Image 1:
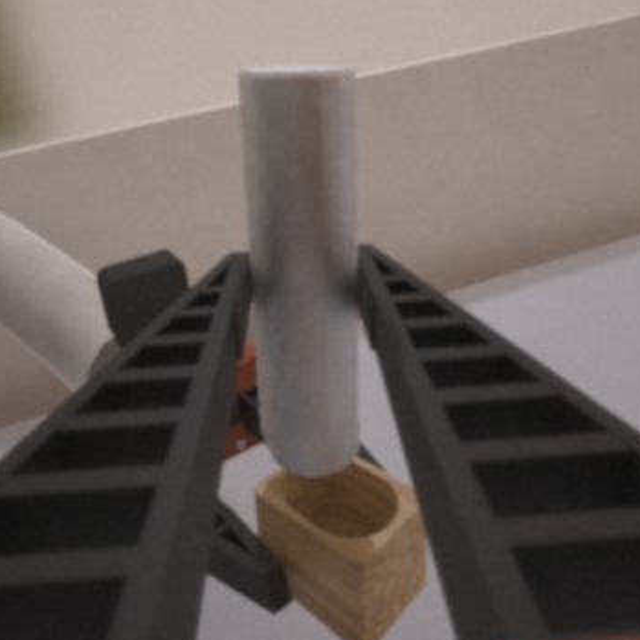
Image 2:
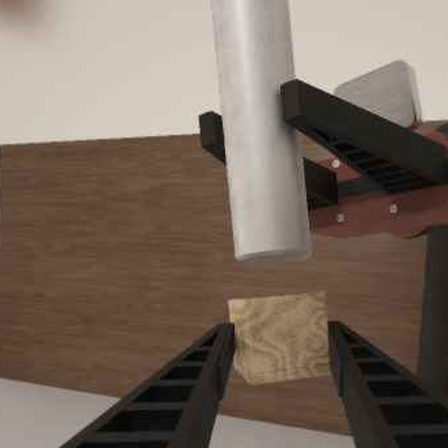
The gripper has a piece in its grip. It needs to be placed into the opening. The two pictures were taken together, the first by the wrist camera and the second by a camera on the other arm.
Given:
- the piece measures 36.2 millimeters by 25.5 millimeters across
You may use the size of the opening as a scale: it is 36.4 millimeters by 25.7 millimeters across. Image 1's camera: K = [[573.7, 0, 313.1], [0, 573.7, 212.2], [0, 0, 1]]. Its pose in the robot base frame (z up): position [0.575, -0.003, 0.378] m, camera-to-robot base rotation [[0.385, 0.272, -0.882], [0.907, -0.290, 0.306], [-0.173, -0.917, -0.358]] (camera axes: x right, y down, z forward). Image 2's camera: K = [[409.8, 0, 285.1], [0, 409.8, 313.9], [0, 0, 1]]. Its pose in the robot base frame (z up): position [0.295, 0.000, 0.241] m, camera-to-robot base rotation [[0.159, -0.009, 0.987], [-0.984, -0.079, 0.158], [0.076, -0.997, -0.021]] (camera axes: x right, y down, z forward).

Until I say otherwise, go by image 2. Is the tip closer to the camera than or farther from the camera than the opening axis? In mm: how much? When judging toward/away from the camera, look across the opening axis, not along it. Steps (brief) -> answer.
Image 2: tip at (275, 260), opening at (272, 296)
Image 1: tip at (308, 436), opening at (338, 492)
Let g be the gap along the axis, d the offset away from image 2's camera, and s the offset to the right in image 2
s ≈ 2.3 mm
In image 2 it looks 13.3 mm out along the axis: 1.0 g = 13.3
In image 1 it looks 15.2 mm out along the axis: 0.75 g - 0.55 d - 0.36 s = 15.2
Solving: g = 13.3 mm, d = -11.0 mm
So: closer, 11.0 mm
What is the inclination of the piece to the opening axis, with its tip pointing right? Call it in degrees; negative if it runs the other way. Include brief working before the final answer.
Tip at (275, 260)
50 mm back along its center line: (262, 123)
If it were straight, that would be at (263, 121)
The difference has a component of 1.1 px left
At about 2.74 px/mm, that's 1.1 / 2.74 = 0.4 mm
Its tail end leans asin(0.4 / 50) = 0° that way
So: 0
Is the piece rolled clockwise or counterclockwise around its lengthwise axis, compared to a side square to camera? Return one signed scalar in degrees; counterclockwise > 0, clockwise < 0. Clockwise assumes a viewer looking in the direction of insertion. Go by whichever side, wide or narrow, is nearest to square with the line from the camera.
-14
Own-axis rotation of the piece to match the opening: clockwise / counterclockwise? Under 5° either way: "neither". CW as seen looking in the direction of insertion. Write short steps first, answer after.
Across its tip, its midline runs from (245, 263) to (306, 256)
Matched to the opening, that would run from (244, 262) to (305, 258)
So it's rolled about 28° clockwise
So: counterclockwise
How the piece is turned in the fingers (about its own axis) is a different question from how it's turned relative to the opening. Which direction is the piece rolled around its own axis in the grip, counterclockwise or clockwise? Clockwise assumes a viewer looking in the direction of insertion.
counterclockwise
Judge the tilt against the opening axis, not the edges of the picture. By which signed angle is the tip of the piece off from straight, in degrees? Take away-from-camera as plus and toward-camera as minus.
-2°
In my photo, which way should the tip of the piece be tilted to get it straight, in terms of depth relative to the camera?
Away from the camera
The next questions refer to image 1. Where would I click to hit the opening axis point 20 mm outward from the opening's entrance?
(335, 432)
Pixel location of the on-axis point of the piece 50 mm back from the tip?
(302, 278)
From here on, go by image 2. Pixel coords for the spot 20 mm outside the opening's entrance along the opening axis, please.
(268, 245)
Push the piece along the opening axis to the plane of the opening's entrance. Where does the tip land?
(278, 296)
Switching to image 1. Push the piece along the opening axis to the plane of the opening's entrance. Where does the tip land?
(310, 474)
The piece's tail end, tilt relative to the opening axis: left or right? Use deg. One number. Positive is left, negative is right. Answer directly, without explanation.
-1
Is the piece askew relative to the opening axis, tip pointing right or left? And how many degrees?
left, 1°
